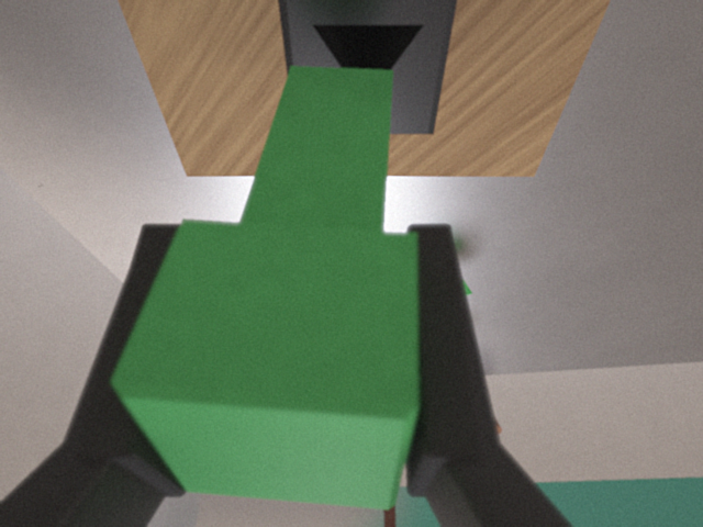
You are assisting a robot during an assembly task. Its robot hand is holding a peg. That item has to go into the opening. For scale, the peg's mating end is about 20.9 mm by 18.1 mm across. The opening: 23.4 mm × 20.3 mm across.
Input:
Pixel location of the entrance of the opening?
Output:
(367,53)
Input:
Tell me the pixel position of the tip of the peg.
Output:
(342,95)
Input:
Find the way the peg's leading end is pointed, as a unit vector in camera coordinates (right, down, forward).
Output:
[0.08, -0.74, 0.67]
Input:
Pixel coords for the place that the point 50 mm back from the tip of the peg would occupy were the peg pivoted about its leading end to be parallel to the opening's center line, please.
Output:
(338,301)
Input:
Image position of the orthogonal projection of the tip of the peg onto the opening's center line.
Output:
(368,83)
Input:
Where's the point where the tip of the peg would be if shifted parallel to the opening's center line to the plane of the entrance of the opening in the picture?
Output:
(342,65)
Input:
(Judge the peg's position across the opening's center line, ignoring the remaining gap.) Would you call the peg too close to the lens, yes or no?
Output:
No
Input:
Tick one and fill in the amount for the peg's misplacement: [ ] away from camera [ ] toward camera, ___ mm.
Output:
Away from camera, 2.8 mm
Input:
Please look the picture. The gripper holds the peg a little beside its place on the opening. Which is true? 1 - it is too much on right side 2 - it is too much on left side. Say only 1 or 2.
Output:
2
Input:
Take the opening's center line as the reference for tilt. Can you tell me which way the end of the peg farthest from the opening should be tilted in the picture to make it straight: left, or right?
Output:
Right
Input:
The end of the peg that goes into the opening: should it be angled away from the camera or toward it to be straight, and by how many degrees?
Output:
Toward the camera, 9°
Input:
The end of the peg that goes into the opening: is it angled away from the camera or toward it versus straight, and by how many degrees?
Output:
Away from the camera, 9°
